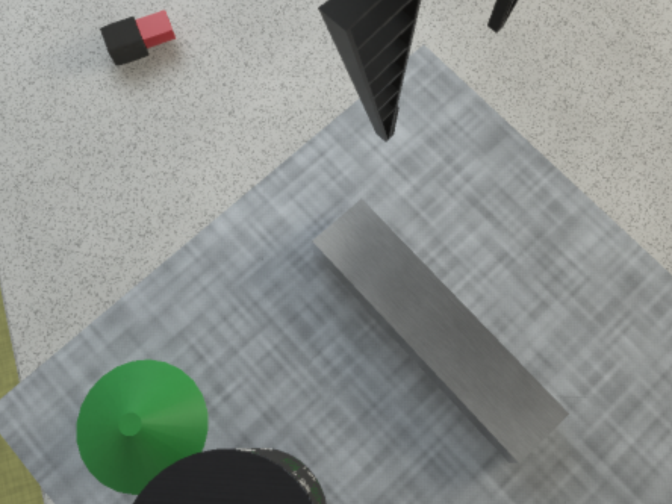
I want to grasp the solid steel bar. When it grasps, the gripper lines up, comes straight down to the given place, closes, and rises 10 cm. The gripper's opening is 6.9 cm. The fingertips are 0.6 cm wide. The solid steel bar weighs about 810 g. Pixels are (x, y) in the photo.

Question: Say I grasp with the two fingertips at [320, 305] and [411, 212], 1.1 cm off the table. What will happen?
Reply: It swings in the fingers, since they grip too far from its center of mass.
